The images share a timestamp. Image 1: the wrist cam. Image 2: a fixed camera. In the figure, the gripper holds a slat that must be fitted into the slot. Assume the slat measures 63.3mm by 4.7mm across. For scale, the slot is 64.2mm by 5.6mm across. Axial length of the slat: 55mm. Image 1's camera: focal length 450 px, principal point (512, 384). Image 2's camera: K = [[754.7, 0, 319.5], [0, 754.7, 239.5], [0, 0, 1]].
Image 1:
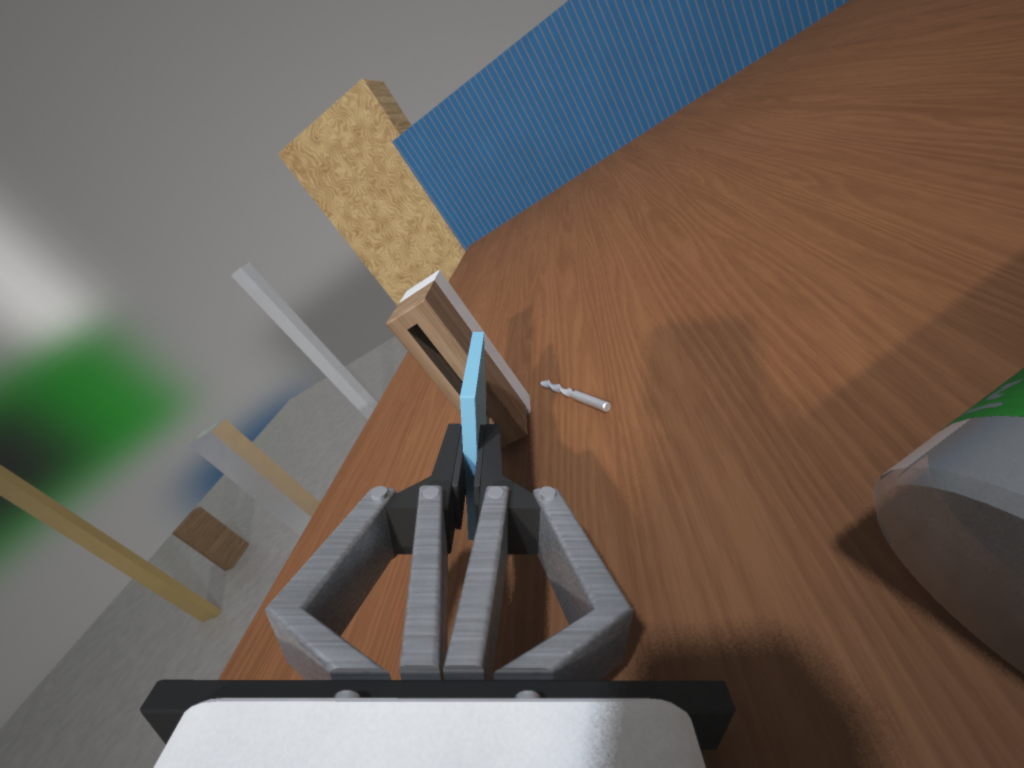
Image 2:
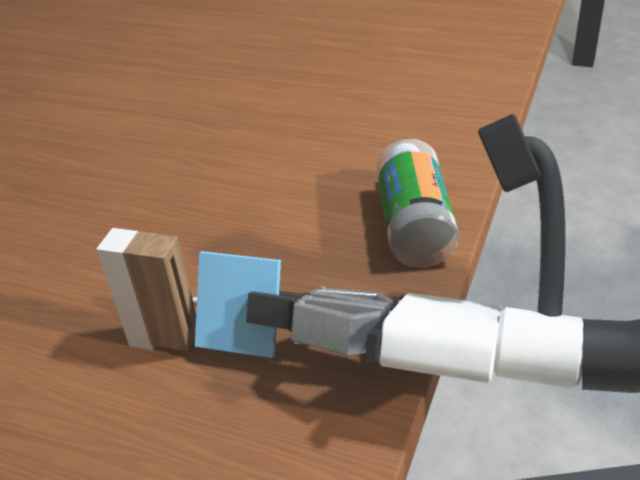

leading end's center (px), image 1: (480, 396)
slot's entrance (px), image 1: (455, 381)
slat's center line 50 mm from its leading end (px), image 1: (472, 466)
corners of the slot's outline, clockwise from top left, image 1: (406, 329), (417, 323), (498, 426), (488, 431)
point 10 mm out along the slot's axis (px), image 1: (452, 392)
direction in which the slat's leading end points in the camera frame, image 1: [0.00, -0.48, 0.88]
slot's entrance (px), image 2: (181, 294)
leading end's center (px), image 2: (198, 299)
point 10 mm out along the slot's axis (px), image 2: (195, 296)
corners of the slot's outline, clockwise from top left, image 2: (173, 254), (192, 326), (188, 332), (169, 260)
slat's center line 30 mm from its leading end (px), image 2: (240, 304)
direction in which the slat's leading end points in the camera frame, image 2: [-0.96, -0.10, 0.25]
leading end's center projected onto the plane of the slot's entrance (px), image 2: (189, 297)
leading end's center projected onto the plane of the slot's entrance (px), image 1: (481, 389)
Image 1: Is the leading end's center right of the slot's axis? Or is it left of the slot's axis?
right
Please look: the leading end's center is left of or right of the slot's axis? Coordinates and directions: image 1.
right
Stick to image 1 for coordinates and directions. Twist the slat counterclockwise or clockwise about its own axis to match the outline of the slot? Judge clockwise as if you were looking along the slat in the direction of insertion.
counterclockwise
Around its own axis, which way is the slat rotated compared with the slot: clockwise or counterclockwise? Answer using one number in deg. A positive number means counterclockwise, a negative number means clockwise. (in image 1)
-33
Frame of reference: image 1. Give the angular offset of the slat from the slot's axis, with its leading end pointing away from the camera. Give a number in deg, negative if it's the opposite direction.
1
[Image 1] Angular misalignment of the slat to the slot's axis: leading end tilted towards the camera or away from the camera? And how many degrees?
away, 1 degree
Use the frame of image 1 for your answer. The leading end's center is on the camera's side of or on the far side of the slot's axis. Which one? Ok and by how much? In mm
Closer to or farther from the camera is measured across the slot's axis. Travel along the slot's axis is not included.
far side, 2 mm
